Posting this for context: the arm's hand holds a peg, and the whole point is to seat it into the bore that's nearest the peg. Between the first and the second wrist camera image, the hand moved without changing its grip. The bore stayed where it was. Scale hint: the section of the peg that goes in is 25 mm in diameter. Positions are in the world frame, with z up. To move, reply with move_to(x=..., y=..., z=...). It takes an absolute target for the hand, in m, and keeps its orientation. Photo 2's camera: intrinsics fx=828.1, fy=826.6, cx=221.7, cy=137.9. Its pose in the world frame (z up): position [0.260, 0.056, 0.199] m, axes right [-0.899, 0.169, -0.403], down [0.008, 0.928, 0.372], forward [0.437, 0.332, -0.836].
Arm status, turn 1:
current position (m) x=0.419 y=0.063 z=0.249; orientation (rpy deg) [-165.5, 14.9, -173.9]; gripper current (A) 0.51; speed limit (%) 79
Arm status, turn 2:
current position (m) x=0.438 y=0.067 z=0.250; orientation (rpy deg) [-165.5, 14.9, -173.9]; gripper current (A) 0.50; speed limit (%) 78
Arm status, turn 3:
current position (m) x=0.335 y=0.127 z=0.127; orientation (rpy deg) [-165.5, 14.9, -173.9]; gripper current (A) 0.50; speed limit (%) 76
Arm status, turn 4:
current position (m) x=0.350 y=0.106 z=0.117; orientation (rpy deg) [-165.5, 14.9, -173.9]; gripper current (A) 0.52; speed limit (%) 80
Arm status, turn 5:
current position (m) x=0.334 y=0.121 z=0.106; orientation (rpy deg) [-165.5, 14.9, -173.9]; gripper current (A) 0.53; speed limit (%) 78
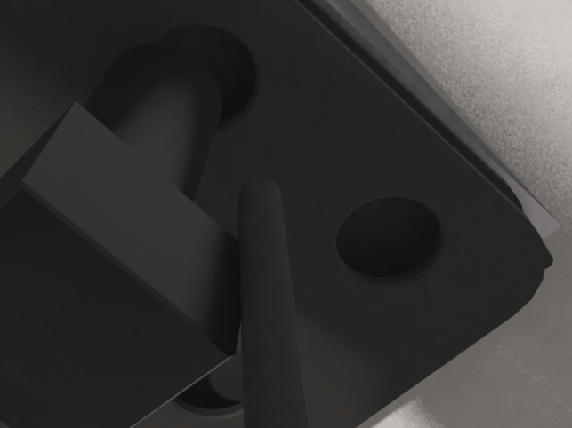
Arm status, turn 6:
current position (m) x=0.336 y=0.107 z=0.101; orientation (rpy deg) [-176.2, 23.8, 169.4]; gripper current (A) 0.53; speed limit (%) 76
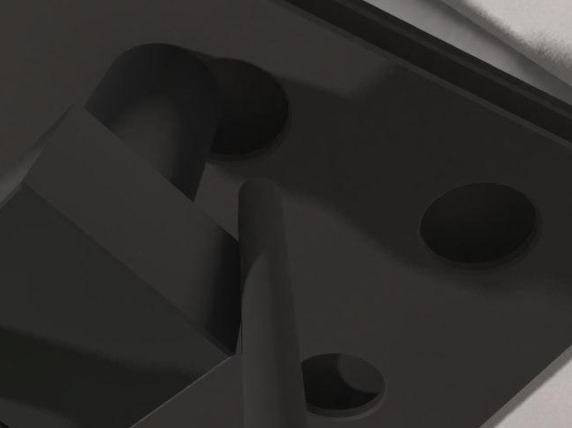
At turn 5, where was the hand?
x=0.334 y=0.121 z=0.106
